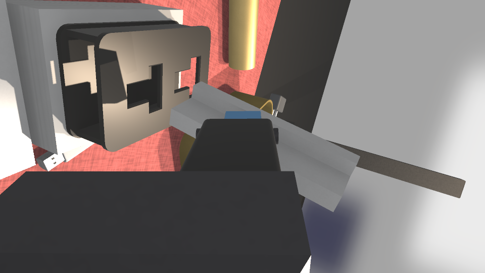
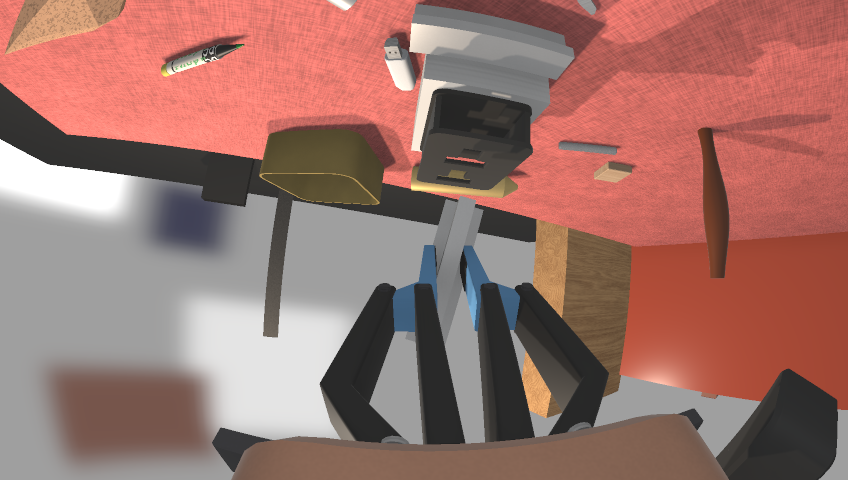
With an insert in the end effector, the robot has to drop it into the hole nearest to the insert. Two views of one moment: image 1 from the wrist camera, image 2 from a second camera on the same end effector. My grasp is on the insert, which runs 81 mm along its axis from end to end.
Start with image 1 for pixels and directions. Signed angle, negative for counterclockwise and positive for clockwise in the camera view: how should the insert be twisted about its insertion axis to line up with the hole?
6°

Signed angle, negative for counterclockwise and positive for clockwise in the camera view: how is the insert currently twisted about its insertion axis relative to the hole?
-6°

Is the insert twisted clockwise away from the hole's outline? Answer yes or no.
No

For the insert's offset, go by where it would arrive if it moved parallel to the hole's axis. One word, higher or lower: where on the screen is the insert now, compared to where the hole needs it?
lower

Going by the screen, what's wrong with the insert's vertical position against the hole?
It's low

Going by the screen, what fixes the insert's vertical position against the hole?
Bring it higher

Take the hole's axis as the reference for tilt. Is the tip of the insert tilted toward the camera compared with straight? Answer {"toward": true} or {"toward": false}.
{"toward": true}

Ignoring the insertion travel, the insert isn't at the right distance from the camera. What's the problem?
It's too close to the camera.

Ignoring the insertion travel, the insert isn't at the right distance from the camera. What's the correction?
Move it farther from the camera.

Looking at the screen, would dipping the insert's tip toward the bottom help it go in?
Yes
